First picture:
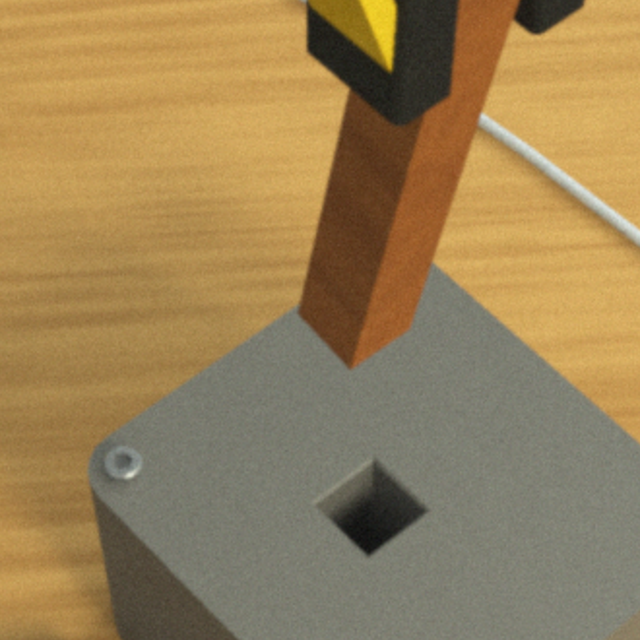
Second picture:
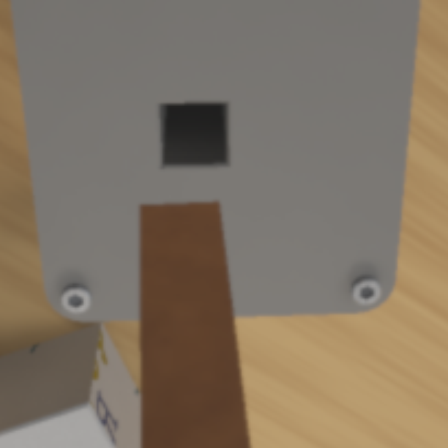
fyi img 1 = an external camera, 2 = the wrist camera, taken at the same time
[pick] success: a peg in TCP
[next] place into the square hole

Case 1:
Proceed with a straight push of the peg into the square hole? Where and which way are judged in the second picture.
Not yet. Swing the peg's back end 3 deg left and 8 deg towards the camera, pivoting on its leading end. Move the peg 1.8 mm right and 3.0 mm away from the camera. Then slide it straight in.
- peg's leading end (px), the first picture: x=353, y=323
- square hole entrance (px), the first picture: x=370, y=506
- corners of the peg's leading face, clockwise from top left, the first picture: x=297, y=315, x=356, y=275, x=409, y=330, x=349, y=371
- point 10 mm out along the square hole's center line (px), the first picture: x=372, y=467
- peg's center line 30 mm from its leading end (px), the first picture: x=396, y=170
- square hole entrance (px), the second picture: x=193, y=135
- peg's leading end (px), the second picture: x=180, y=233
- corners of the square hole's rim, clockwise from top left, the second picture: x=158, y=104, x=227, y=102, x=227, y=164, x=161, y=166
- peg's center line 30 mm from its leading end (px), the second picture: x=192, y=415
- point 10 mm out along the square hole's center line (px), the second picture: x=194, y=159
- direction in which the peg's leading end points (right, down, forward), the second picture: [-0.11, -0.59, 0.80]
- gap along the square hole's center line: 39.7 mm
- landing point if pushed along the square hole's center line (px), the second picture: x=183, y=117
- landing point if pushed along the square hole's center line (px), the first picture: x=347, y=499
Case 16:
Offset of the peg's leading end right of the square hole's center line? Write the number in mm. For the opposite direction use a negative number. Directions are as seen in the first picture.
-3.3
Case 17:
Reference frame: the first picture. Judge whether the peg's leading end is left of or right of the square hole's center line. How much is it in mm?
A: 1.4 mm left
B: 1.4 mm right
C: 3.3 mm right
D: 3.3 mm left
D
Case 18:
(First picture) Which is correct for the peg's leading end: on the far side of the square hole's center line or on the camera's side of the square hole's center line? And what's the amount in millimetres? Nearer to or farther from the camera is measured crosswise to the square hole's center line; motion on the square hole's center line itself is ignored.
far side, 1.0 mm
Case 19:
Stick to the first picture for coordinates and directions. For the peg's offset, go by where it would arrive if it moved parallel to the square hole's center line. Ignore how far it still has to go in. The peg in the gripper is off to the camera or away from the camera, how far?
Away from the camera, 1.0 mm.
